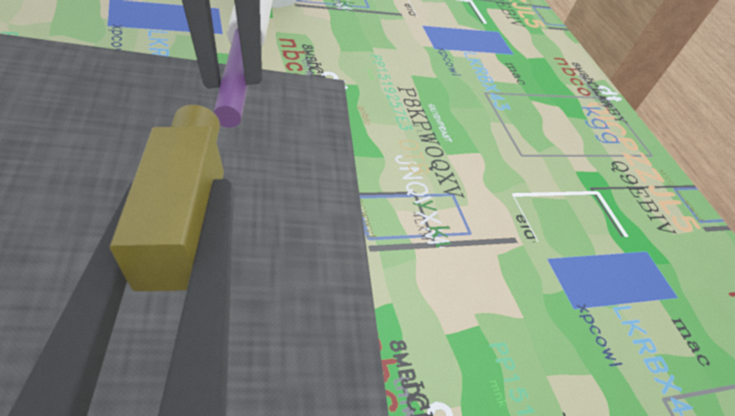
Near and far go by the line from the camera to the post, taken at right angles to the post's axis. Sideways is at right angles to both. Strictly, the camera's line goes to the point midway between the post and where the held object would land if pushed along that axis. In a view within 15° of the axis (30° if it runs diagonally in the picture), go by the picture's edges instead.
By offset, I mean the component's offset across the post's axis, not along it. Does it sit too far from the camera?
No.

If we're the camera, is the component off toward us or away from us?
toward us

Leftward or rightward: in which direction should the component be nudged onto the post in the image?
Rightward

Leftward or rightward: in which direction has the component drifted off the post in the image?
Leftward

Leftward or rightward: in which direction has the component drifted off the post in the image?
Leftward
